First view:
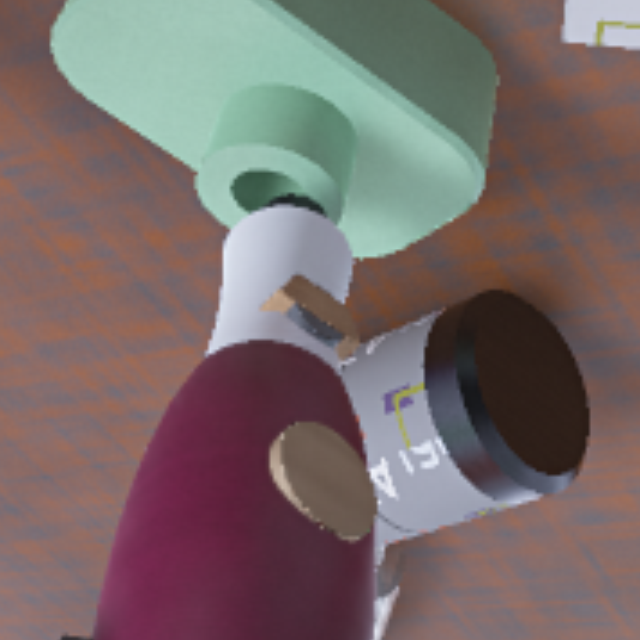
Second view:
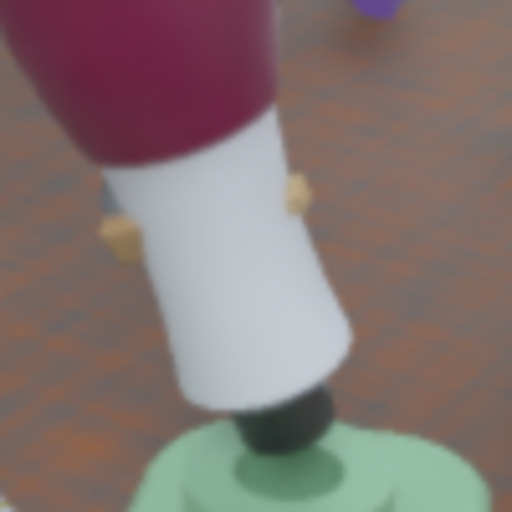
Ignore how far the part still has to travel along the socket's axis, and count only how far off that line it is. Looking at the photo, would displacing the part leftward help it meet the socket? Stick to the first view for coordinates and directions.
Yes
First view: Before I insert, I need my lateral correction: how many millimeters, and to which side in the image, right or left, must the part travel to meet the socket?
3.6 mm, left
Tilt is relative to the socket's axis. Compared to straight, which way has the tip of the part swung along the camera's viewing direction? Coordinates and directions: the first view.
Away from the camera
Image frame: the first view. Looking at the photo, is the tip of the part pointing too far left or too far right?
It's pointing too far left.
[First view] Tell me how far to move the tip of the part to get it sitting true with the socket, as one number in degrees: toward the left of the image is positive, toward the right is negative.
-4°
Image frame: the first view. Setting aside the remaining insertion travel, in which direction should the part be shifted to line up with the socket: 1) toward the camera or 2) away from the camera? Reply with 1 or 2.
1
